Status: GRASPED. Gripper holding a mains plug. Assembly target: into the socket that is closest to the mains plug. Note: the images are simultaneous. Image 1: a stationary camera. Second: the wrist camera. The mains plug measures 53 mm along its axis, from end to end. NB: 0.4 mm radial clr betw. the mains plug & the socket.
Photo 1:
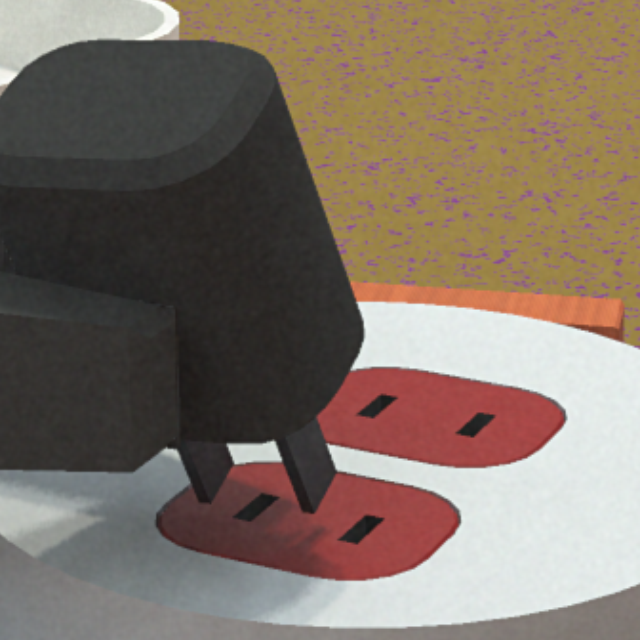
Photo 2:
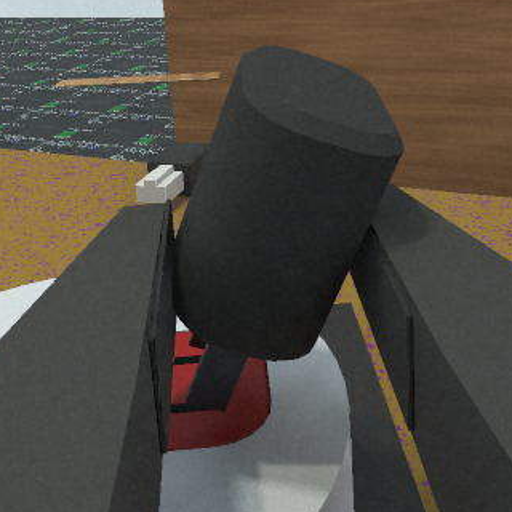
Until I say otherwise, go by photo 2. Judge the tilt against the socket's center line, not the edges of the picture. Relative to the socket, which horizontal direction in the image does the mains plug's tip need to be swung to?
Right

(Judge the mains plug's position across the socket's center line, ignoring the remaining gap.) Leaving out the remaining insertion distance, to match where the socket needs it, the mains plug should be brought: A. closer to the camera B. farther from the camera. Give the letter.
B

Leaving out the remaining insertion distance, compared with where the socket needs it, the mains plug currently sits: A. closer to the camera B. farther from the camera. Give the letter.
A

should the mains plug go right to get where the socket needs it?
no

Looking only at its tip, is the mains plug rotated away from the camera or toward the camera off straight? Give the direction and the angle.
Away from the camera, 9°

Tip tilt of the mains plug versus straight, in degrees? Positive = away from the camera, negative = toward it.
+9°

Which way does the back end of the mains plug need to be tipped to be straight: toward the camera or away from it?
The back end needs to be tipped away from the camera.
